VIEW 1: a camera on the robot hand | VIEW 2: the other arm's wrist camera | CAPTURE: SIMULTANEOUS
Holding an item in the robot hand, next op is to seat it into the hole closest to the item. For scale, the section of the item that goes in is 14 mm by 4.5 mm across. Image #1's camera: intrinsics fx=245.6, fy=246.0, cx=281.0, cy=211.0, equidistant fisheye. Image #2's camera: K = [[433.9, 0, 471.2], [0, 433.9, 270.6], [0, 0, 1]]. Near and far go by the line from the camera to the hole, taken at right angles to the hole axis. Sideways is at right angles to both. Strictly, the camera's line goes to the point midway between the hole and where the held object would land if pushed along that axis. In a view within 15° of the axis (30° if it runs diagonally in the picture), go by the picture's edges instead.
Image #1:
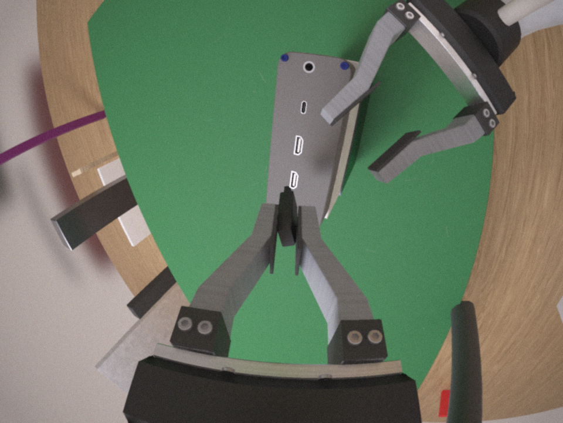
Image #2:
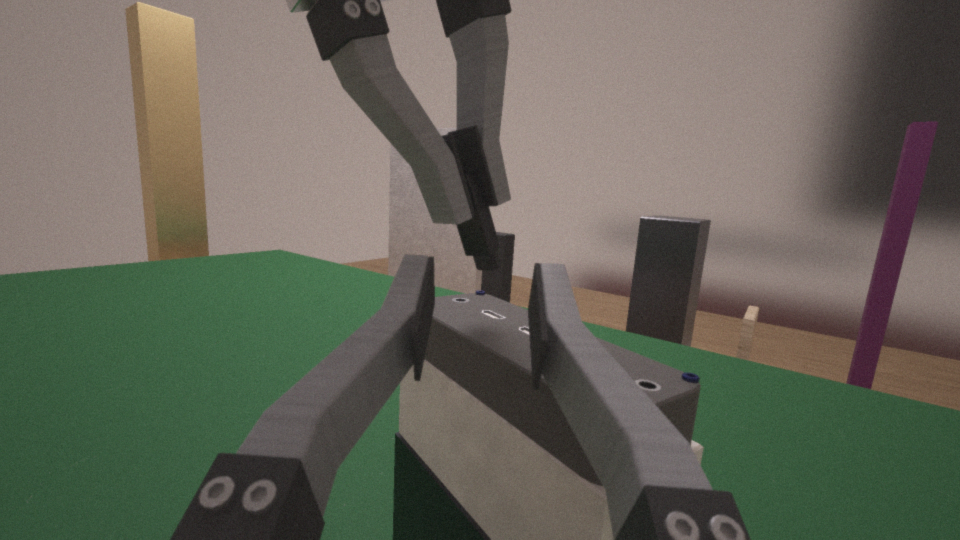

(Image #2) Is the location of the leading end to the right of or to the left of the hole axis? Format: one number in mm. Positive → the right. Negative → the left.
-4
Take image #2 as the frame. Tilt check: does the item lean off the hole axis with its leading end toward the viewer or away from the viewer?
Away
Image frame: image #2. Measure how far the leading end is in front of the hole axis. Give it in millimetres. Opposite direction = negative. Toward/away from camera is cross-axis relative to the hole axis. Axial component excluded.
5
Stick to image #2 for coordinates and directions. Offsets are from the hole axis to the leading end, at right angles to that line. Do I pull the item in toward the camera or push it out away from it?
Push it out away from the camera, 5 mm.
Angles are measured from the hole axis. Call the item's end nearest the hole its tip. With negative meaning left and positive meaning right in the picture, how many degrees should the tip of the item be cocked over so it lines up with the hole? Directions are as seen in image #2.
-18°
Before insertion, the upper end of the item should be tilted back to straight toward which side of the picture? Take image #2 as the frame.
Right
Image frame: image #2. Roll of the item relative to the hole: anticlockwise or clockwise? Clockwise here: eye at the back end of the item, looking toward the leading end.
Anticlockwise
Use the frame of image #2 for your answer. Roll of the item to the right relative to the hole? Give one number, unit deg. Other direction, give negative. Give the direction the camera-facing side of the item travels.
18
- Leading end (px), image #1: (289, 193)
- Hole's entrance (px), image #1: (293, 180)
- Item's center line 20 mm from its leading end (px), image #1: (288, 209)
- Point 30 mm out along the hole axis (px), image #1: (279, 195)
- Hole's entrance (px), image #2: (492, 314)
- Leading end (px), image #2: (487, 268)
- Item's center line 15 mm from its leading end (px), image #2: (479, 241)
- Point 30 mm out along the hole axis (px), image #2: (495, 258)
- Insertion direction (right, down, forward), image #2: [-0.05, 0.98, 0.19]
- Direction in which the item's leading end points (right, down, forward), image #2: [0.27, 0.90, 0.34]
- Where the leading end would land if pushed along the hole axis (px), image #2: (484, 316)
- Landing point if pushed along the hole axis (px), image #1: (300, 180)
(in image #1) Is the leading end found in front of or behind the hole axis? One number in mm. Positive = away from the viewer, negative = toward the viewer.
-4
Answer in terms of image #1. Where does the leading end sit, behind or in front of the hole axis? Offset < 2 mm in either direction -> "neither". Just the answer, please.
In front
